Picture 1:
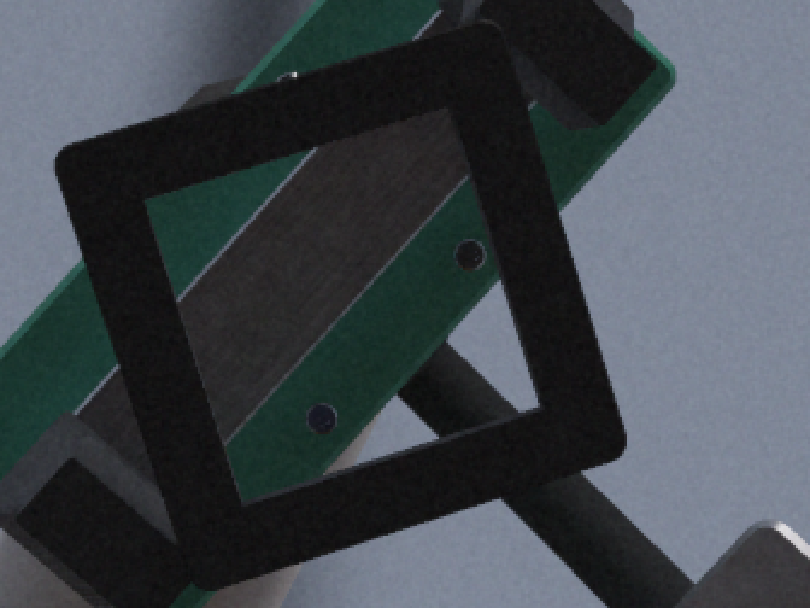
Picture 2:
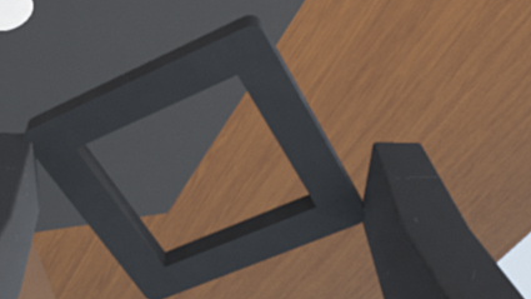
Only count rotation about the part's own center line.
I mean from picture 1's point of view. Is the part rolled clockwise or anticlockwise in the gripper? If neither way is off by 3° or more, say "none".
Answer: clockwise
